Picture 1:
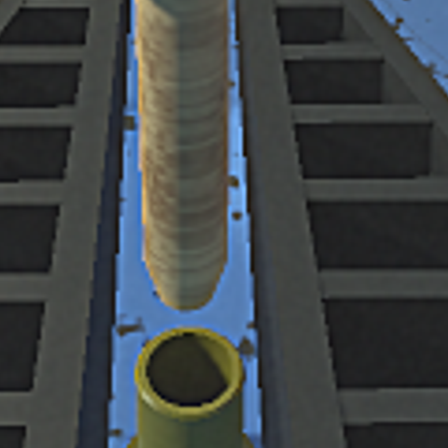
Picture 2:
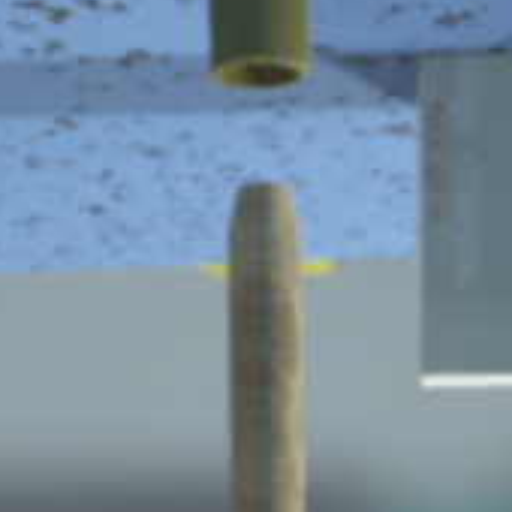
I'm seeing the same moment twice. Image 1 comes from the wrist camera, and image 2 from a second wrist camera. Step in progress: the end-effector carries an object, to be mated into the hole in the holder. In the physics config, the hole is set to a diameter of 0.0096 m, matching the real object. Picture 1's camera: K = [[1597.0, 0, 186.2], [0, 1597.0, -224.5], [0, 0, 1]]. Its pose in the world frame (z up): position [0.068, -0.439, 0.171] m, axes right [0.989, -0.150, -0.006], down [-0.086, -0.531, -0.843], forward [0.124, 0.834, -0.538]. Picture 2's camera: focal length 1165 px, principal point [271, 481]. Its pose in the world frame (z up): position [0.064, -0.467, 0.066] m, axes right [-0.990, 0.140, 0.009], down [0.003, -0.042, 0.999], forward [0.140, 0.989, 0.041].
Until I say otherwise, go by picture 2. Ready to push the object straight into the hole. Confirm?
Yes. It's lined up and straight, so guide it straight in.
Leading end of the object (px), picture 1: [186, 287]
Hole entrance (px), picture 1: [189, 369]
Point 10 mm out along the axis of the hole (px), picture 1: [189, 308]
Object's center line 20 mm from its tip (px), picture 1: [184, 151]
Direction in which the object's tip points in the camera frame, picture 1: [0.01, 0.84, 0.54]
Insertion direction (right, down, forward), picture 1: [0.01, 0.84, 0.54]
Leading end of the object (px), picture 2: [262, 186]
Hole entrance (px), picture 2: [259, 75]
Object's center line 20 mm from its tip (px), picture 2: [264, 354]
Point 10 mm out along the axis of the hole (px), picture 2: [260, 160]
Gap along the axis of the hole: 13.1 mm
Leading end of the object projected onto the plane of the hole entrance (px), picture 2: [262, 76]
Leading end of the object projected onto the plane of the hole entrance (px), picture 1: [187, 367]
